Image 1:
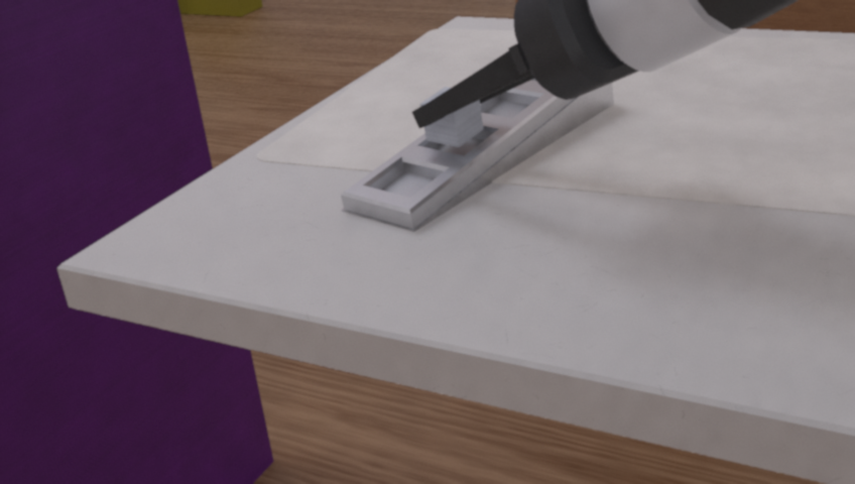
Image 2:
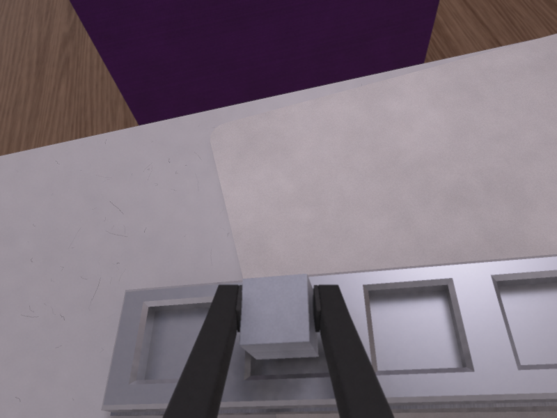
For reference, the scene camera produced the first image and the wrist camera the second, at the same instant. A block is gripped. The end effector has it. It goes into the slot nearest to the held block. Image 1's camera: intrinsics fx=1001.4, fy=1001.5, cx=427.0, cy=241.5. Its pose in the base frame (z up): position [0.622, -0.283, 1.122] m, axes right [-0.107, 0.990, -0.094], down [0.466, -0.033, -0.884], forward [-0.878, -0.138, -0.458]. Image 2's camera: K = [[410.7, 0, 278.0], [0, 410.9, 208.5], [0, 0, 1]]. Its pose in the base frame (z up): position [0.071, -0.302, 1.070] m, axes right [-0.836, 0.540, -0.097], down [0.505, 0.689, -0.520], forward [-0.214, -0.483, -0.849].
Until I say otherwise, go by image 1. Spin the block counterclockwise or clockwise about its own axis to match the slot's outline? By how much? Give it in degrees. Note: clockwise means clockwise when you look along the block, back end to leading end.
0.0 degrees
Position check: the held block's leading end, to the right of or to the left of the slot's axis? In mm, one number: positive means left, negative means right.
1.5
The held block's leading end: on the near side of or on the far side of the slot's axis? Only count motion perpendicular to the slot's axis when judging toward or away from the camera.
far side
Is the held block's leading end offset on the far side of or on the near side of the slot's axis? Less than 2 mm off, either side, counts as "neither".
neither
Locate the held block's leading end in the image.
(455, 134)
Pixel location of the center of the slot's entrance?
(458, 137)
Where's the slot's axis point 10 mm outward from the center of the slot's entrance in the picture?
(455, 122)
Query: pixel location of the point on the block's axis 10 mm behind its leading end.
(452, 120)
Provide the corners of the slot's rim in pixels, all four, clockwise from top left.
(421, 144), (452, 121), (494, 129), (463, 153)
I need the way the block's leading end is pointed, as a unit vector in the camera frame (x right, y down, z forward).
[0.16, 0.83, 0.53]
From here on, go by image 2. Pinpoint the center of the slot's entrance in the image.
(287, 332)
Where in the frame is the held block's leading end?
(286, 326)
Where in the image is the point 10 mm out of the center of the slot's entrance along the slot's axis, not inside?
(282, 325)
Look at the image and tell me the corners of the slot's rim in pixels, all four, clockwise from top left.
(251, 297), (324, 292), (328, 371), (249, 374)
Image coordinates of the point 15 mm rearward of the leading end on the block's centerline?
(279, 316)
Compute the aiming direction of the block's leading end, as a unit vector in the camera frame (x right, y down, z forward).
[0.20, 0.51, 0.83]
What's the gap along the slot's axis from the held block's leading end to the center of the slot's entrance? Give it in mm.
1.2 mm
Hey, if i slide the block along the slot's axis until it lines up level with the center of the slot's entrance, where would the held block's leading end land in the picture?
(287, 327)
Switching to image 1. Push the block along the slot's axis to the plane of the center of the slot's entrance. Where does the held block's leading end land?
(455, 136)
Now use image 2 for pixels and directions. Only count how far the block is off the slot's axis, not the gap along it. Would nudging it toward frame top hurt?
Yes
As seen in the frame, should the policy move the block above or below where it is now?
Below
